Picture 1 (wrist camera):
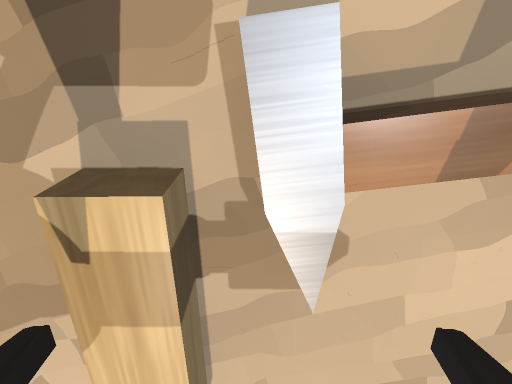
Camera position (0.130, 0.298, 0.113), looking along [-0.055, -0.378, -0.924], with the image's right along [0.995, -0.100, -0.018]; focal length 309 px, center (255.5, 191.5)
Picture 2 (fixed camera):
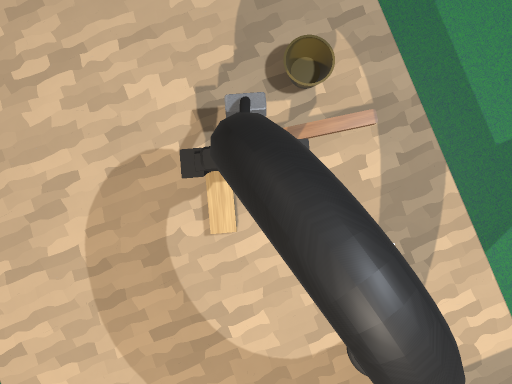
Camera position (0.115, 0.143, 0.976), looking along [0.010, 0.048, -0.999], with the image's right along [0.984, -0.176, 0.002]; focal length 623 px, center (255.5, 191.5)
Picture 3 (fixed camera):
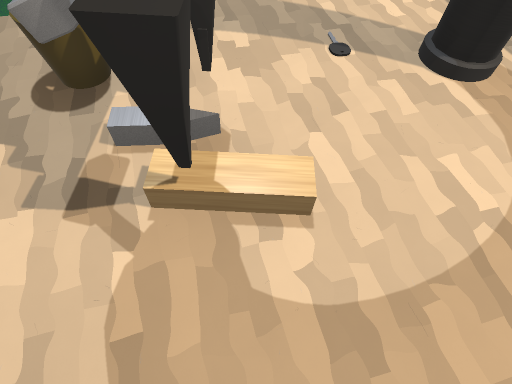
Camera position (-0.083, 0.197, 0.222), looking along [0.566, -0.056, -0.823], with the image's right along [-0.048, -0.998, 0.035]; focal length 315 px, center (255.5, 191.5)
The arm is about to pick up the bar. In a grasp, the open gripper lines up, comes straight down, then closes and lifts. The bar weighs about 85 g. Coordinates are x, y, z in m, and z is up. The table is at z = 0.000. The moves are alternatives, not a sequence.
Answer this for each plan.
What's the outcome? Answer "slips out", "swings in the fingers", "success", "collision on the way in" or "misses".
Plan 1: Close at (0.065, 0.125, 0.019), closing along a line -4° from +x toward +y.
misses
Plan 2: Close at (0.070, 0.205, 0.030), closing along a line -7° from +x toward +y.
misses
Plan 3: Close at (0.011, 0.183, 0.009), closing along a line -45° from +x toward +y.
collision on the way in
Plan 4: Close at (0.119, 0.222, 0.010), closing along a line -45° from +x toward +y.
collision on the way in
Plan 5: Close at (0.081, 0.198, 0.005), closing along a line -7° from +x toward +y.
success
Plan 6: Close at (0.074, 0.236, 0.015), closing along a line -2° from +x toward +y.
collision on the way in
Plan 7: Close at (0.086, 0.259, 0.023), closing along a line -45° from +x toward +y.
slips out
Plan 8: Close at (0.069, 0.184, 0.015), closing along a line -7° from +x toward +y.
success
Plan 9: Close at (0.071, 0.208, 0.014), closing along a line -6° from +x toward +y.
success
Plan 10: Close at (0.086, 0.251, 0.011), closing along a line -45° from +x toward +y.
slips out
